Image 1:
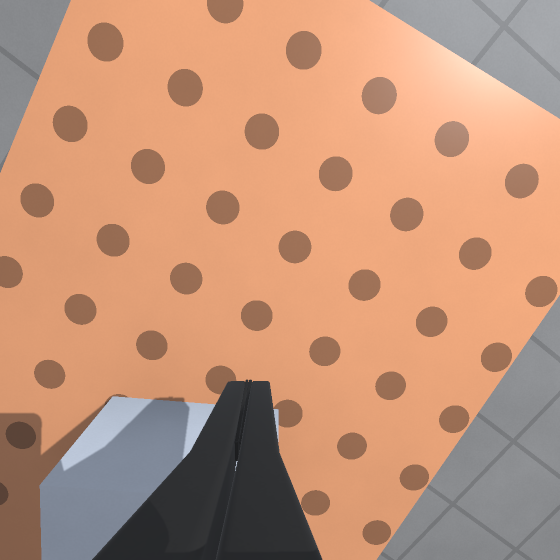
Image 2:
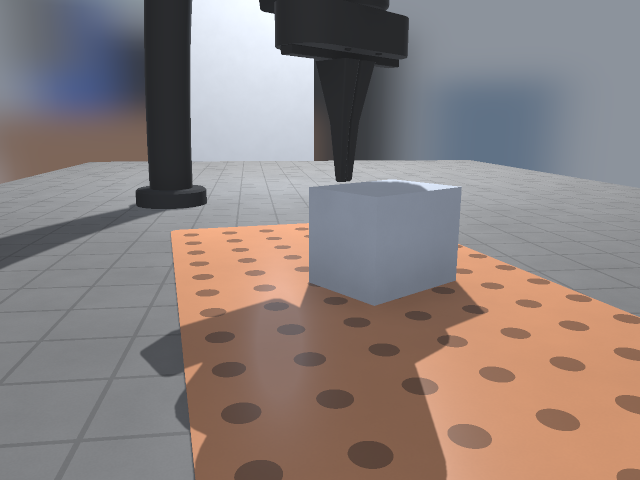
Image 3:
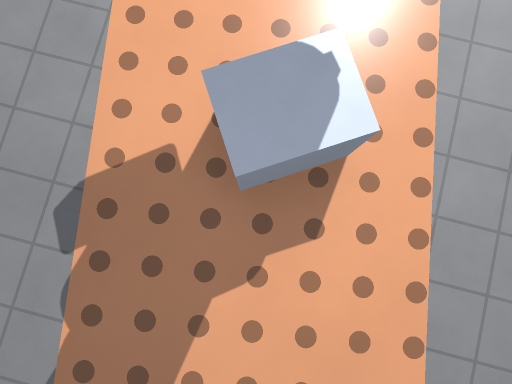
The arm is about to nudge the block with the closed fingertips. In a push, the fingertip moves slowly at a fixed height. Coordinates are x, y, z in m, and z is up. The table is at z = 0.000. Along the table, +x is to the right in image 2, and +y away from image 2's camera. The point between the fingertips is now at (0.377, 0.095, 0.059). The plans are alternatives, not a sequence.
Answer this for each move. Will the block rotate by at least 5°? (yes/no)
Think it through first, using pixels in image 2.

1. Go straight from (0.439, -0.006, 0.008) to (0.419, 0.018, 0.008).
Center of mass: (384, 235)
Path: (452, 284) to (412, 272)
Looking along the push, its line passes 0.009 m right of the center of mass.
Pushing on the right turns it counterclockwise.
Answer: yes

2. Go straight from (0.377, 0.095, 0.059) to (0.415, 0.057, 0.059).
Center of mass: (384, 235)
Path: (343, 181) to (400, 187)
Looking along the push, its line passes 0.033 m left of the center of mass.
Pushing on the left turns it clockwise.
Answer: yes

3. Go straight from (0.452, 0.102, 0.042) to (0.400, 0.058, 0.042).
Center of mass: (384, 235)
Path: (438, 202) to (378, 211)
Looking along the push, its line passes 0.025 m right of the center of mass.
Pushing on the right turns it counterclockwise.
Answer: yes
